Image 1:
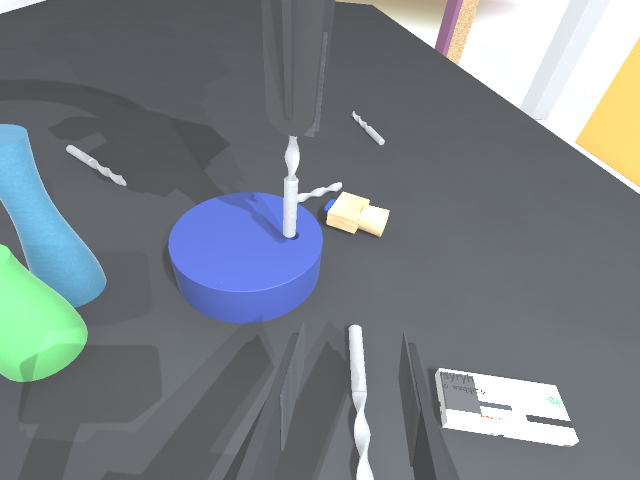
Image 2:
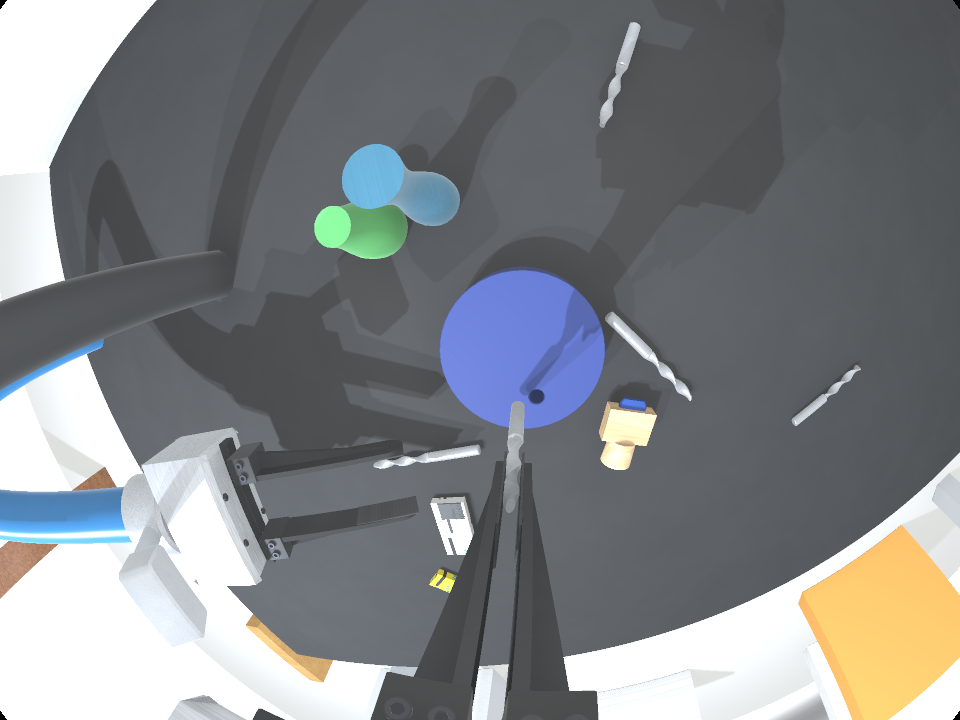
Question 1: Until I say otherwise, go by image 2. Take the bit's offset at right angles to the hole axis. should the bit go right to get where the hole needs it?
yes
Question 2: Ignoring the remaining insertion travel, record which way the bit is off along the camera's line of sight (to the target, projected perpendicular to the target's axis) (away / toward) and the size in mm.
Away, 1.6 mm
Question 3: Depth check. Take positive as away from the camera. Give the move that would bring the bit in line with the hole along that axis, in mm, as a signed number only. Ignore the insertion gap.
-1.6
